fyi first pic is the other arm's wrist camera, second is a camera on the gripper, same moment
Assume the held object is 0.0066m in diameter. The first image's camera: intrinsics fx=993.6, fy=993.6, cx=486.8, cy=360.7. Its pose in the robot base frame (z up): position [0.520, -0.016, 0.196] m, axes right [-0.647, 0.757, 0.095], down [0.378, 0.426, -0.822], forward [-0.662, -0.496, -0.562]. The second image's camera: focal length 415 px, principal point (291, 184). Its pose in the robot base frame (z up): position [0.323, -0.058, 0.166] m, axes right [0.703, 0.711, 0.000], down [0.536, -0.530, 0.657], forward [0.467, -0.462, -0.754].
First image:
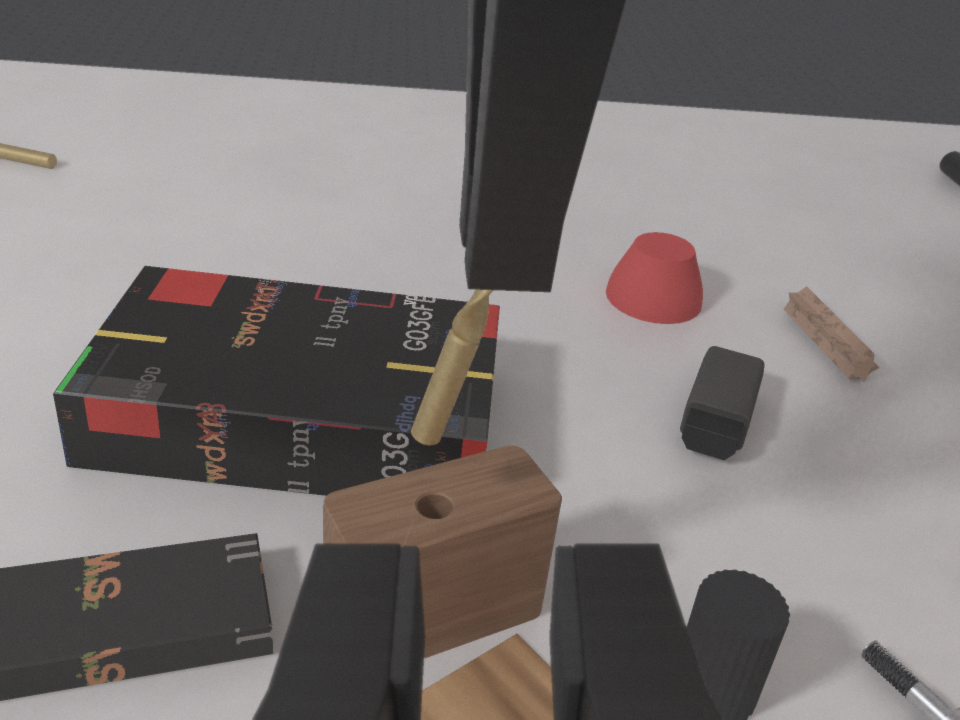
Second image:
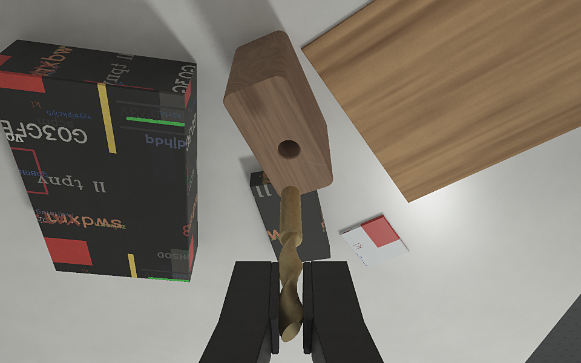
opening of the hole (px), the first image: (435, 505)
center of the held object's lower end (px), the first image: (424, 437)
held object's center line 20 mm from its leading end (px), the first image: (453, 364)
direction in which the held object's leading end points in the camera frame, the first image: [-0.33, 0.79, 0.52]
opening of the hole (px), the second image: (288, 149)
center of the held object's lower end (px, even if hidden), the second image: (290, 193)
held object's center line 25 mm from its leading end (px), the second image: (290, 234)
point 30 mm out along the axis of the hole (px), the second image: (288, 205)
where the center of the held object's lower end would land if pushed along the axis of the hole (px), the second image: (290, 157)
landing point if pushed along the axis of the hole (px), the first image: (419, 507)
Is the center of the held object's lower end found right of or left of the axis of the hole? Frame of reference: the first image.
left
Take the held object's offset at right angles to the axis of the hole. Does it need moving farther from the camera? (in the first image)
Yes.
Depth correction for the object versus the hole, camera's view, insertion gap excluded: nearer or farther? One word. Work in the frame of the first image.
farther
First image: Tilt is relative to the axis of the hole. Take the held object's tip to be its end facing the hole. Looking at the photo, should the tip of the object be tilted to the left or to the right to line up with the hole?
To the right.
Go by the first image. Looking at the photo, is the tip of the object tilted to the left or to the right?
To the left.
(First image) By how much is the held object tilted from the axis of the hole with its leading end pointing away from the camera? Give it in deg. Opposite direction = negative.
-1
